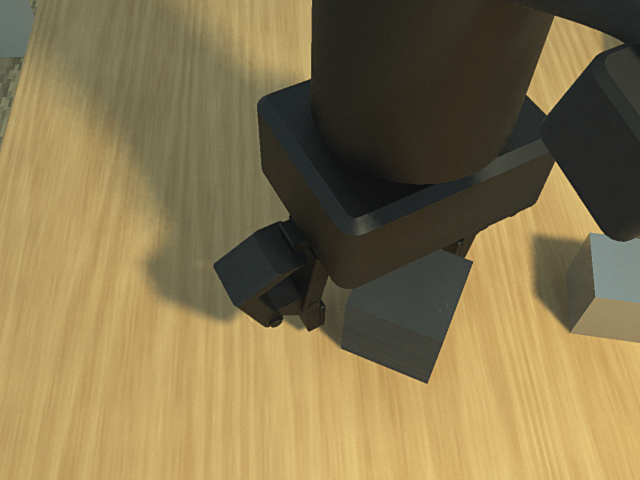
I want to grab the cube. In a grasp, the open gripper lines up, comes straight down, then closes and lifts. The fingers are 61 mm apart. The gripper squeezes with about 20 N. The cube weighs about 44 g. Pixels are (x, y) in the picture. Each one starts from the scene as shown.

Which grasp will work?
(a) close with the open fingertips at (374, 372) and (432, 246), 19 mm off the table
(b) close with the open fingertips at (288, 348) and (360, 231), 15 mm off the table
(a)

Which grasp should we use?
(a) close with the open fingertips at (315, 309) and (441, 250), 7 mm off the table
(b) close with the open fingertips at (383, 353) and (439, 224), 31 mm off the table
(b)

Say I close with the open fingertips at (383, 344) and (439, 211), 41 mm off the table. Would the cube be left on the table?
Yes

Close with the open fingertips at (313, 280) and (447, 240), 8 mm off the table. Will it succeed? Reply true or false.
false

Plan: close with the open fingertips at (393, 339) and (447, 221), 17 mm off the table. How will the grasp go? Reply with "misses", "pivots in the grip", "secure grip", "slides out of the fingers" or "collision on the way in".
collision on the way in

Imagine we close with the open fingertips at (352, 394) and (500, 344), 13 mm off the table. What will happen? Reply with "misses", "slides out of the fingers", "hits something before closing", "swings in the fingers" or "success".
slides out of the fingers

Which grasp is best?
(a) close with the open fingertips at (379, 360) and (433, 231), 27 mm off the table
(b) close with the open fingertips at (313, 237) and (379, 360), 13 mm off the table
(a)
